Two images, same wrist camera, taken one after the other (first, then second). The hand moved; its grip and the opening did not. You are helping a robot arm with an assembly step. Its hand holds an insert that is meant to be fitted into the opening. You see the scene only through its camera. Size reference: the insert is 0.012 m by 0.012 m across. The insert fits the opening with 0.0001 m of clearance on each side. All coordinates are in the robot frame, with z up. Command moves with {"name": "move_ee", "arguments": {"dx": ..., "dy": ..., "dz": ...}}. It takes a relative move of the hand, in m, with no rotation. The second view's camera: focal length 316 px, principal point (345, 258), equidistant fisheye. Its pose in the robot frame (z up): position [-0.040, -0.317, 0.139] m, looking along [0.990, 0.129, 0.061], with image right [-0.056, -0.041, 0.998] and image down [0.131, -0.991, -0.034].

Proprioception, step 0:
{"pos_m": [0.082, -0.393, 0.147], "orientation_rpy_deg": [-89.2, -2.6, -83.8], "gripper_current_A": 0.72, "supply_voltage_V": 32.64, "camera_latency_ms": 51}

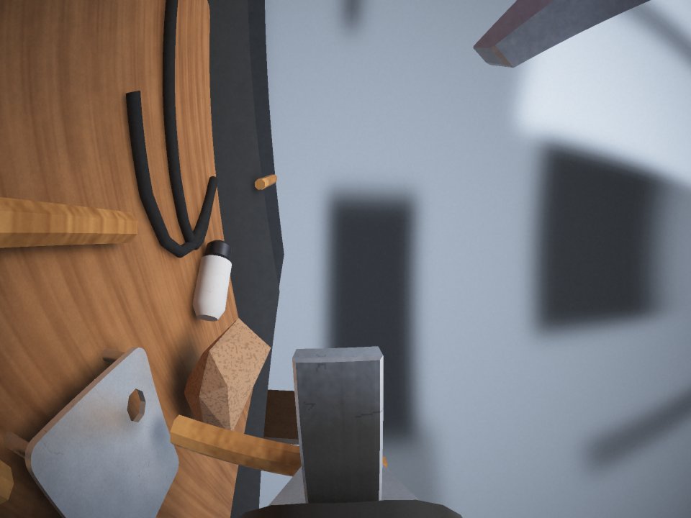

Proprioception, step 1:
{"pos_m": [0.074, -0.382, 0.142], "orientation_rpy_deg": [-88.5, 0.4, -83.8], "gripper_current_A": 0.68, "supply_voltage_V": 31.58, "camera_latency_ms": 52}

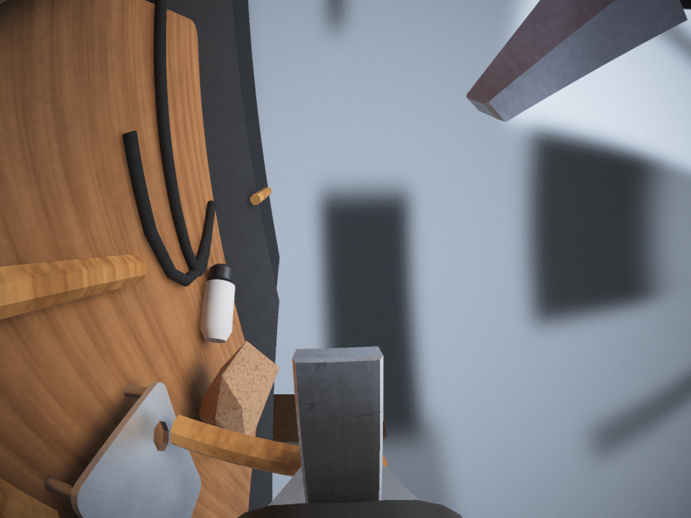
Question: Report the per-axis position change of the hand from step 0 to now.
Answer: [-0.008, 0.011, -0.005]

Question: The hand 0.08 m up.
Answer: {"name": "move_ee", "arguments": {"dx": 0.000, "dy": 0.000, "dz": 0.080}}
